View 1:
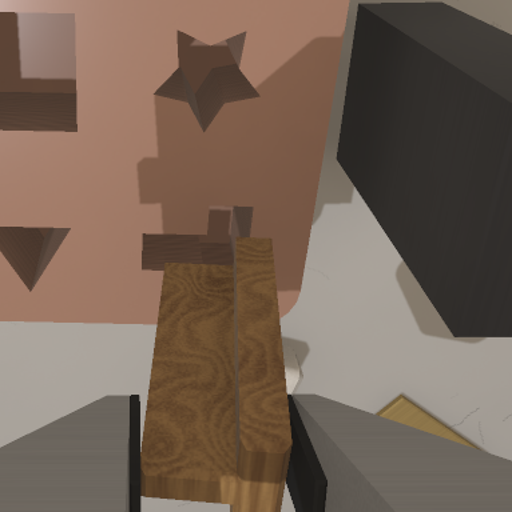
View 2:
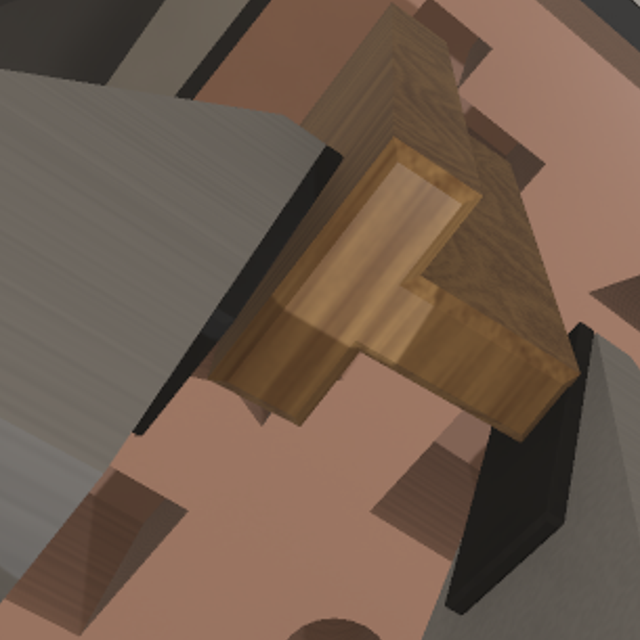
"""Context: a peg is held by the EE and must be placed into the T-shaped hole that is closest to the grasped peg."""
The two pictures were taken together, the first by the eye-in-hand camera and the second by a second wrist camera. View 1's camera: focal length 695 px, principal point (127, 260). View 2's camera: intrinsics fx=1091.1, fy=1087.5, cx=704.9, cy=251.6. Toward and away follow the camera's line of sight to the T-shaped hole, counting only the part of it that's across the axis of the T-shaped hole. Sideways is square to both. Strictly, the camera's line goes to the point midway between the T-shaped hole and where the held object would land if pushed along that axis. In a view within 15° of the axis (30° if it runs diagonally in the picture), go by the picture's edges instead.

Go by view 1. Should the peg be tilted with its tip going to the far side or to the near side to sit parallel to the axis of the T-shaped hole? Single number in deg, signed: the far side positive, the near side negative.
3
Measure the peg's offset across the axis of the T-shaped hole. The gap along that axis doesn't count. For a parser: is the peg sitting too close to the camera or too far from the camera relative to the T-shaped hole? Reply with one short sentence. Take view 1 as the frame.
It is too far from the camera.
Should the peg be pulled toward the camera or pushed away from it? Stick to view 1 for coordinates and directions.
pulled
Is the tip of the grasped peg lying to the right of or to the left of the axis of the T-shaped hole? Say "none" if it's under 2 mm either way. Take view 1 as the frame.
right
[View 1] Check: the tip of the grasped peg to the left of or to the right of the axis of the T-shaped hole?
right
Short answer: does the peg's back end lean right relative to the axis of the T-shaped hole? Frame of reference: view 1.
no
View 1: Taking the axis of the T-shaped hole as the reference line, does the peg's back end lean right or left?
left
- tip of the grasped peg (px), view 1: (215, 275)
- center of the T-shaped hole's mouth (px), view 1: (194, 253)
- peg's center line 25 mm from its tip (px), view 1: (213, 342)
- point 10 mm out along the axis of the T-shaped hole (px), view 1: (197, 273)
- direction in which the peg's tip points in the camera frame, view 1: [0.12, -0.56, 0.82]
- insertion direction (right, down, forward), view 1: [0.01, -0.50, 0.87]
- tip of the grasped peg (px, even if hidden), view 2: (415, 131)
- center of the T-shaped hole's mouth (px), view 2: (447, 132)
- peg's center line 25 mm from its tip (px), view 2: (420, 191)
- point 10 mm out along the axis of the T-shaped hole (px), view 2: (441, 152)
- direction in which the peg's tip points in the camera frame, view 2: [-0.26, -0.37, 0.89]
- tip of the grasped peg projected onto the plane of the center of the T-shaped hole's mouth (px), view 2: (424, 111)
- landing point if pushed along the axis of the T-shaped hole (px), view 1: (211, 254)
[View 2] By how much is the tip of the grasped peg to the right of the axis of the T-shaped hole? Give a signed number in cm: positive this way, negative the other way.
-0.40
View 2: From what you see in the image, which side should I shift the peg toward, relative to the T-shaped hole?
The right
